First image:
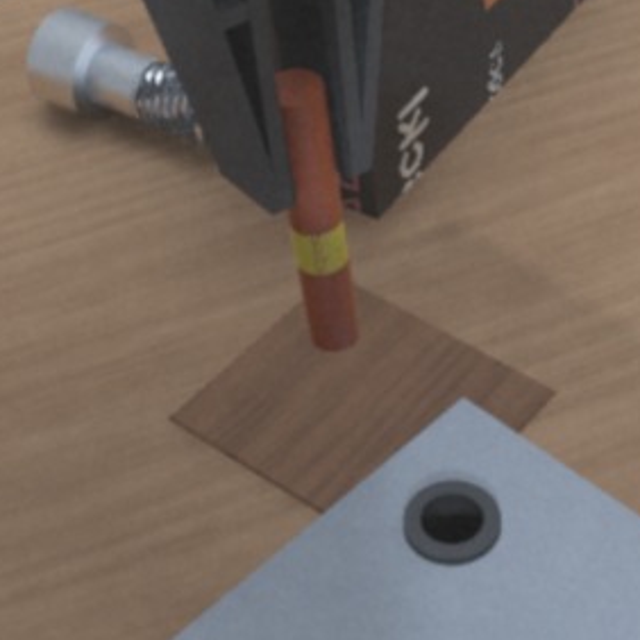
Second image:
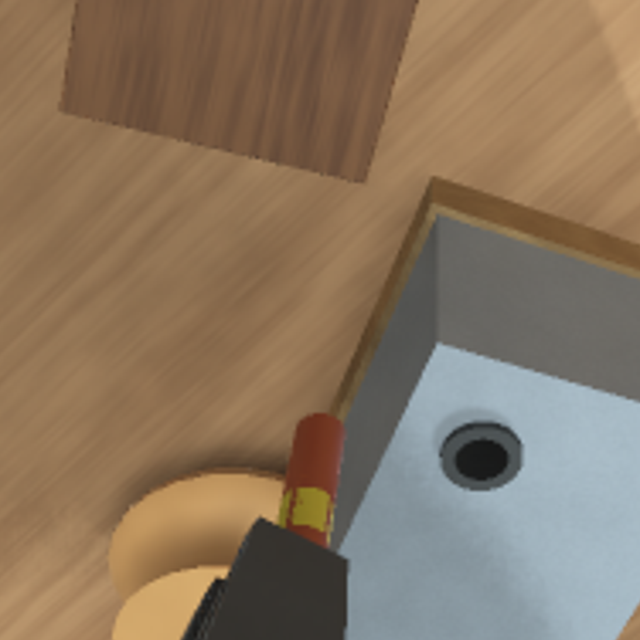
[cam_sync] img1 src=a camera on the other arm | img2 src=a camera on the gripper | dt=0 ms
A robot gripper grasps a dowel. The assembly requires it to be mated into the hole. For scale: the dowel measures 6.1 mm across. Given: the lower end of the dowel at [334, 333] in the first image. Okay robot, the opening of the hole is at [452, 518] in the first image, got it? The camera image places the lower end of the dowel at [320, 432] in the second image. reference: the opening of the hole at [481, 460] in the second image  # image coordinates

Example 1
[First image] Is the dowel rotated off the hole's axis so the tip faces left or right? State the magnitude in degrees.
Right, 2°
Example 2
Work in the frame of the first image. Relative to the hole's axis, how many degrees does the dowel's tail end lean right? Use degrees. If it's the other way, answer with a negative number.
-2
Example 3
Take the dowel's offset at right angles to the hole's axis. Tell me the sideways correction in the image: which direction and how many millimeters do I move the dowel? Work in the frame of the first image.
Right, 12.1 mm
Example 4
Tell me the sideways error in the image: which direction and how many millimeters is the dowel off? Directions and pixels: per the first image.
Left, 12.1 mm
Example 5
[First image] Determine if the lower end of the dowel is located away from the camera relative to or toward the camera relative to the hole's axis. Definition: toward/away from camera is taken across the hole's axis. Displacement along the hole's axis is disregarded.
Away
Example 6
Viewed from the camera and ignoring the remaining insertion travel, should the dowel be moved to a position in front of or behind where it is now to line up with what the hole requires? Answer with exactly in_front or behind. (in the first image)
in_front
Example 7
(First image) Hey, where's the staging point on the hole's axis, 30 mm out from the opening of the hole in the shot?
[445, 340]
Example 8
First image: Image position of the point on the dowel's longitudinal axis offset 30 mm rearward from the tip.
[301, 136]
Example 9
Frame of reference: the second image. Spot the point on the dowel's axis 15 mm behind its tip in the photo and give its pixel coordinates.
[305, 520]
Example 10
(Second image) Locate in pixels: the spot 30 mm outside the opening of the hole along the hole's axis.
[489, 634]
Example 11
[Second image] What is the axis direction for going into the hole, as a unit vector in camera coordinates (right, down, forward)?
[-0.09, -0.49, 0.87]
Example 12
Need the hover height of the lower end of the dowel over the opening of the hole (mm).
9.9 mm
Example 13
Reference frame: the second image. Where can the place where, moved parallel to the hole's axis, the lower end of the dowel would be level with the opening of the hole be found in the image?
[326, 382]
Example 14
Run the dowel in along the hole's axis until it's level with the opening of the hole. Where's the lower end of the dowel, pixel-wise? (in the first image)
[341, 388]
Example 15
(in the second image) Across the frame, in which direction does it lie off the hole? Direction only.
left
